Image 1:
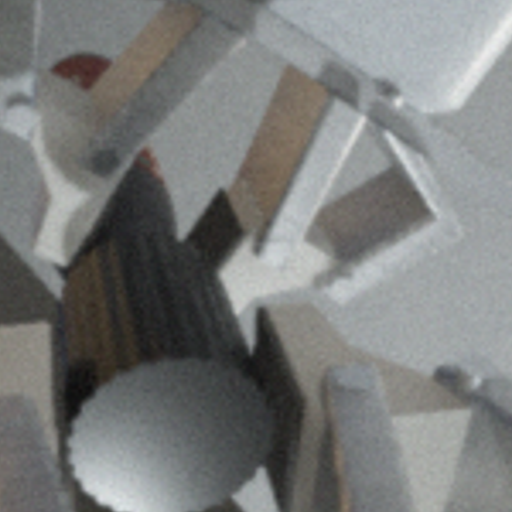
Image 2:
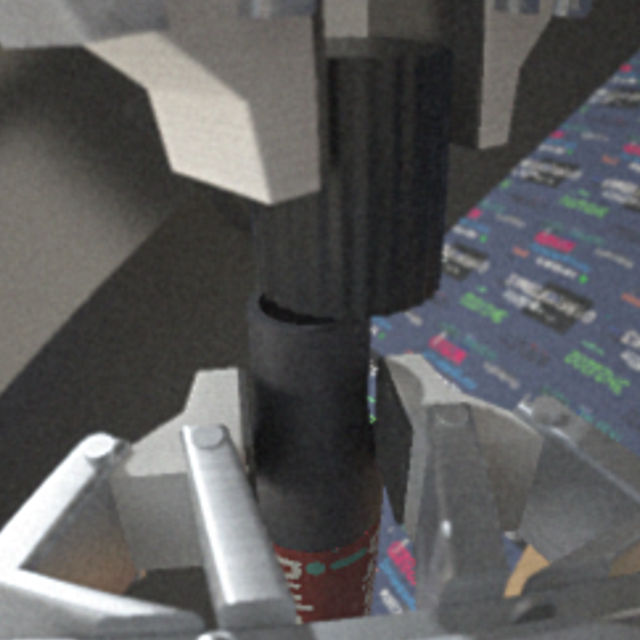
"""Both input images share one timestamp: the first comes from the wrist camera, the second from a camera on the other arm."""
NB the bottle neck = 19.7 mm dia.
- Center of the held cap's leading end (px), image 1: [142, 308]
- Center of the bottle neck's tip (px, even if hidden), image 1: [129, 334]
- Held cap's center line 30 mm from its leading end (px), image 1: [171, 435]
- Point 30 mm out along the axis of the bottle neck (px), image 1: [151, 453]
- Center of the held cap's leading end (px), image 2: [348, 274]
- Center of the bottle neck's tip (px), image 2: [309, 300]
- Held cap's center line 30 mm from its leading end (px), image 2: [346, 57]
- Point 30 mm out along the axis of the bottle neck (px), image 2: [303, 110]
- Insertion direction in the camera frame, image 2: [0.06, 0.78, 0.62]
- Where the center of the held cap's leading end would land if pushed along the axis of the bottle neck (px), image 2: [347, 327]
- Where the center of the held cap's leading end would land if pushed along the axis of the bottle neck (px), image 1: [136, 280]

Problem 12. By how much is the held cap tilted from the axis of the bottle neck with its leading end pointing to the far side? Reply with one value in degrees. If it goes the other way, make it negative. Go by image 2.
0.4

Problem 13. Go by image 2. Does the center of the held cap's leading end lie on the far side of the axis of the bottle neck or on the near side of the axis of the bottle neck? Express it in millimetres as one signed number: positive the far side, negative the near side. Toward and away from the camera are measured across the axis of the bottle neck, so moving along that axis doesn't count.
-8.6

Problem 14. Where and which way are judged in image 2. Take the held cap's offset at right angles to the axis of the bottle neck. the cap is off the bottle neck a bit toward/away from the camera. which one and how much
toward, 8.6 mm
